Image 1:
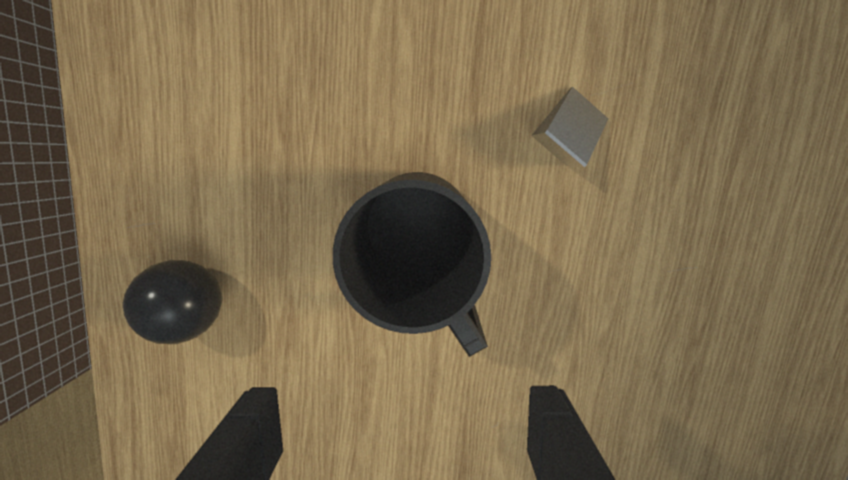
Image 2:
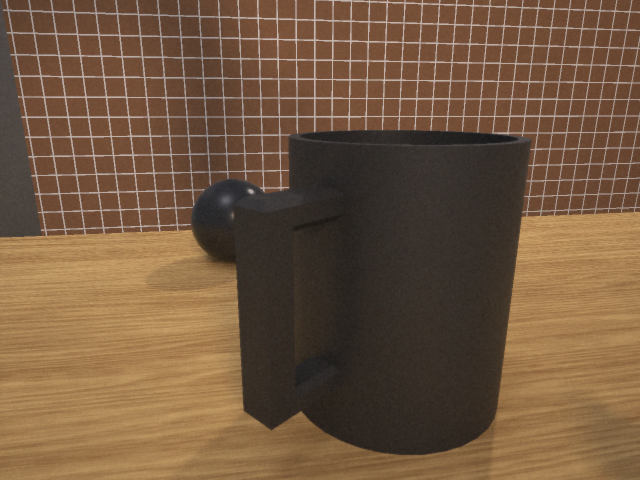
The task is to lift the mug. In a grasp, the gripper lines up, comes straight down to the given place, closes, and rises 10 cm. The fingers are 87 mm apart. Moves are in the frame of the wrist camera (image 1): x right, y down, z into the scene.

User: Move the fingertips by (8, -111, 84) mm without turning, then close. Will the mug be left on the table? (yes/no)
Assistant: yes
